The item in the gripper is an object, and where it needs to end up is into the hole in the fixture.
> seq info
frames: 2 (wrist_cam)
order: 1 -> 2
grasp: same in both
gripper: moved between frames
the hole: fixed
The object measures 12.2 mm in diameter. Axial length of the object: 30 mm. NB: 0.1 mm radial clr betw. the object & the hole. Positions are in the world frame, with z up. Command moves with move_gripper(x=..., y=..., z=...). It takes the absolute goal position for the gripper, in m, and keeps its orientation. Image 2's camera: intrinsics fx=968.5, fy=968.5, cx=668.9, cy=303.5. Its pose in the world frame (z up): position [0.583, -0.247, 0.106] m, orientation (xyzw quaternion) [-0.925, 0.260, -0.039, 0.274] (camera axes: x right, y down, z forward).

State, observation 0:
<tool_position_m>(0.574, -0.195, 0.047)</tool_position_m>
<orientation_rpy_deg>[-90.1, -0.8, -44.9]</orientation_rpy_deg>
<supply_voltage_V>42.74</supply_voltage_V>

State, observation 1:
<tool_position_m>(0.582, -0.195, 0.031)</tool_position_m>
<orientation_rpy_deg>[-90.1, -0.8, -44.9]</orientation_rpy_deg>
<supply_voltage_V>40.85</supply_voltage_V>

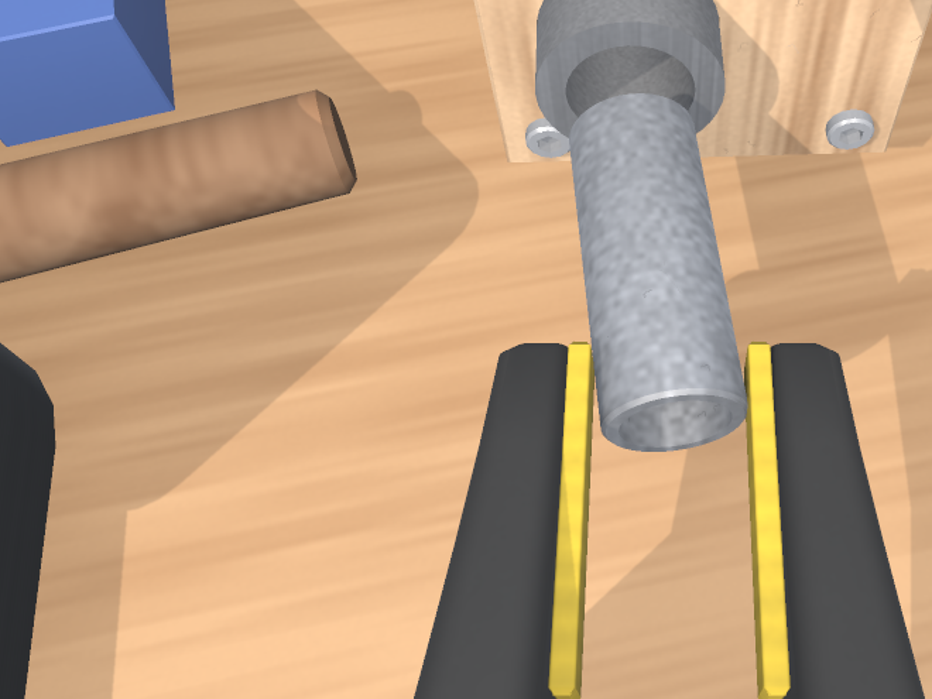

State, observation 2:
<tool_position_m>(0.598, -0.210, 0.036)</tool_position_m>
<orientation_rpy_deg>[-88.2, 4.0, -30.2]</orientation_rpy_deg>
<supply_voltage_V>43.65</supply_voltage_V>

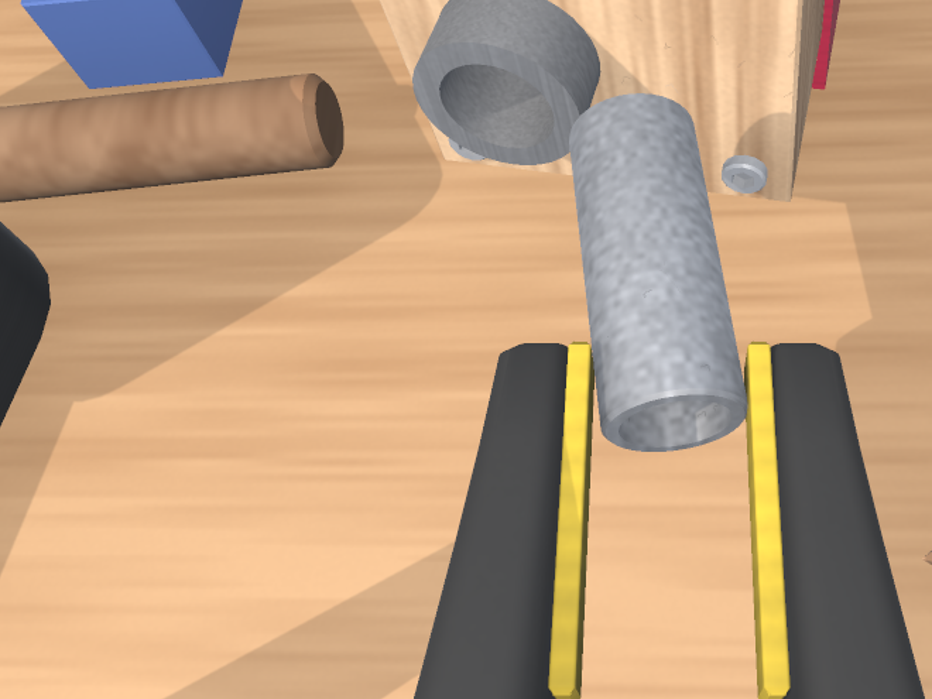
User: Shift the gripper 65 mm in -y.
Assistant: move_gripper(x=0.598, y=-0.275, z=0.036)
